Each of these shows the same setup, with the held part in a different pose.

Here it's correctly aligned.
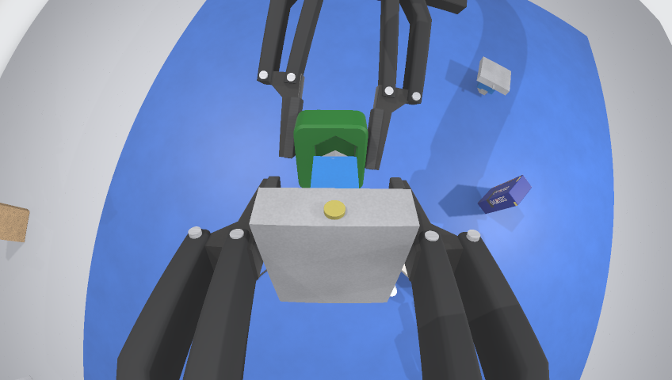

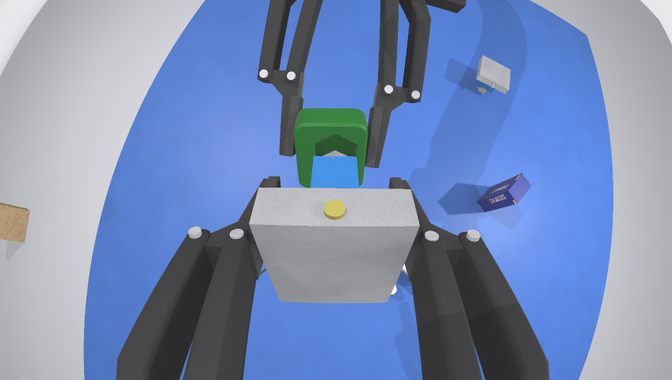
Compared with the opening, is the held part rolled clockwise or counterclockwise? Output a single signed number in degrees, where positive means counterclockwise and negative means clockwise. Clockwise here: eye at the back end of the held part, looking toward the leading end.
0
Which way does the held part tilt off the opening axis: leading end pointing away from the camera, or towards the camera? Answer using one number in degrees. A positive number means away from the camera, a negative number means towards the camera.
0
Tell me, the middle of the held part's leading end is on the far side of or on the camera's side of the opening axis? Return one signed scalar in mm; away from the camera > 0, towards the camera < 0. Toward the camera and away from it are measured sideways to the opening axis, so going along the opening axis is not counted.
+0.1
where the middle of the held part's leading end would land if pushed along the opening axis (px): [335, 155]
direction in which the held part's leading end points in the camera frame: [0.00, -0.71, 0.70]

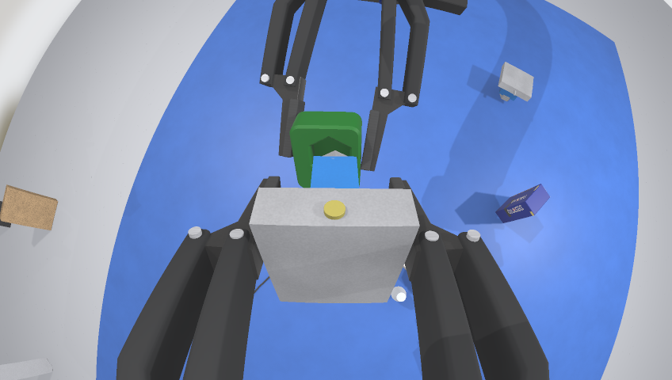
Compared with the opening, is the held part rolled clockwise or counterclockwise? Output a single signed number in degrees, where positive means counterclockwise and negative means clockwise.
-3
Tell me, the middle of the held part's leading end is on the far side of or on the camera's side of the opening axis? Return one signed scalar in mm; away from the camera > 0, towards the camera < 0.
-3.2
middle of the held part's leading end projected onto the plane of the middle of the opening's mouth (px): [337, 153]
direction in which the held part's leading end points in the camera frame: [0.00, -0.71, 0.70]

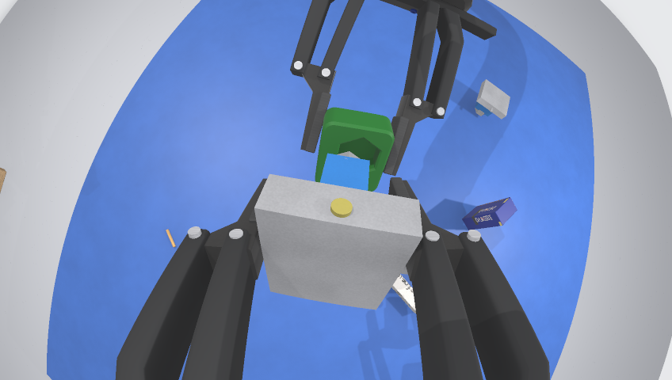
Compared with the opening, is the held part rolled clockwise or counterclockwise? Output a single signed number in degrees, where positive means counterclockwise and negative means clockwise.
+3
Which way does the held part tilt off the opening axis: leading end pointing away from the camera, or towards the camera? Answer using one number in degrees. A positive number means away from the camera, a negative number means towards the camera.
+1
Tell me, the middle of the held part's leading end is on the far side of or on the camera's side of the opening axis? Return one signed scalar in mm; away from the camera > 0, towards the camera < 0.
-1.6
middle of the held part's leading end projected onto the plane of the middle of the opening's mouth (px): [346, 155]
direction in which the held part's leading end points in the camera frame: [0.13, -0.69, 0.71]

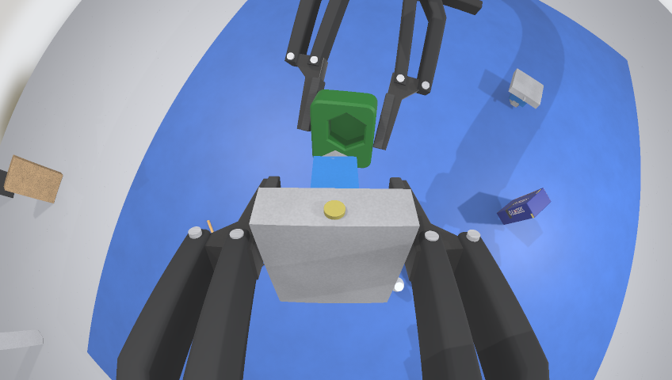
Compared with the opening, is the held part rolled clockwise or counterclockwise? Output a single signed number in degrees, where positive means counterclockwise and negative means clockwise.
0
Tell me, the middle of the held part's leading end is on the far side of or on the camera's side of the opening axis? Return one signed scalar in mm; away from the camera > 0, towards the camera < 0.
+2.0
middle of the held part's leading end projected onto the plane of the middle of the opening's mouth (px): [344, 135]
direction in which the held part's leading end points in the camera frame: [0.00, -0.71, 0.70]
